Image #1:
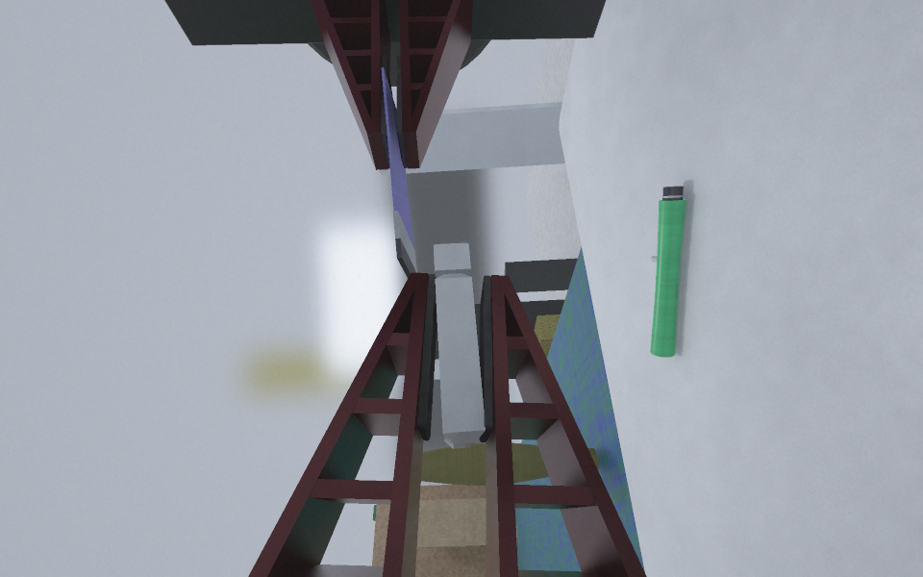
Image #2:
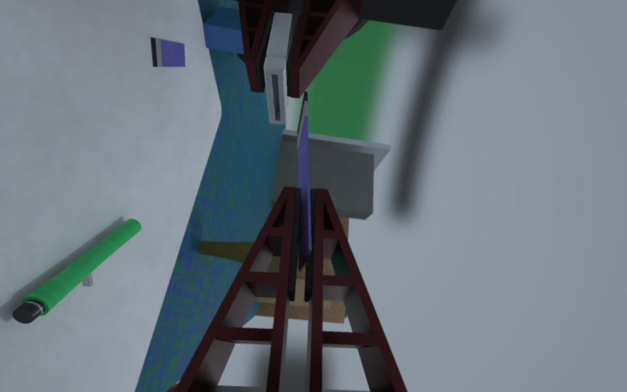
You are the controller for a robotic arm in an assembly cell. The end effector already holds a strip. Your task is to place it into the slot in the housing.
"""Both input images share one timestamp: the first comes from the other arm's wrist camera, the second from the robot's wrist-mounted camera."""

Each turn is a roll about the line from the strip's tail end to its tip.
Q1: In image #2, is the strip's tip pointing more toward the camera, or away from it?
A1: away

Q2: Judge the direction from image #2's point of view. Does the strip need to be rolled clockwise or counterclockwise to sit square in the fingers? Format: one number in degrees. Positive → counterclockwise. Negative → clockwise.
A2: +7

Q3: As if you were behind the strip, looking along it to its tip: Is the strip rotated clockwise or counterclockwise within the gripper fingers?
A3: clockwise

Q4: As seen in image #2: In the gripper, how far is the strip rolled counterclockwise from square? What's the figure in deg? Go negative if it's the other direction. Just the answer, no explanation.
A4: -7
